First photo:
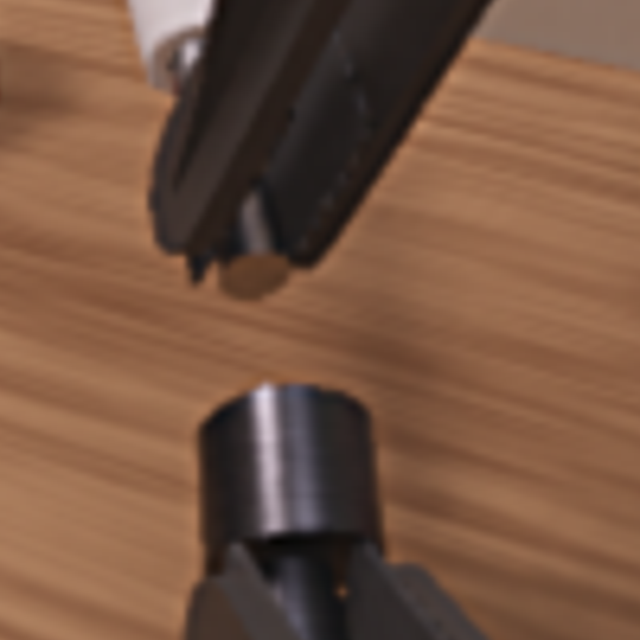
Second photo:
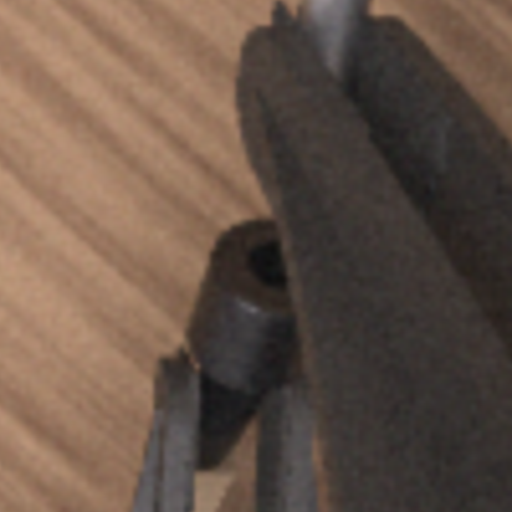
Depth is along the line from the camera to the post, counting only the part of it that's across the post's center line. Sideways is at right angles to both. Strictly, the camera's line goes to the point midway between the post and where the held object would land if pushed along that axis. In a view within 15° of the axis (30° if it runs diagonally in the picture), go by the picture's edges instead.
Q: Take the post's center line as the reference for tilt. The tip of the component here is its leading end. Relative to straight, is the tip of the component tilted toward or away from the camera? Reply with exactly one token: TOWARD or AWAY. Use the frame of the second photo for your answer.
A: TOWARD
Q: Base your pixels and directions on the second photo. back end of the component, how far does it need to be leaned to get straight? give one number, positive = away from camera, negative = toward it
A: -4°
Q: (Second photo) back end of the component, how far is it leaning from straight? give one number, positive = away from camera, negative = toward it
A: +4°
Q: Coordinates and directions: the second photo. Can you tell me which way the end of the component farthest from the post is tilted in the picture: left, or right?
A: Left
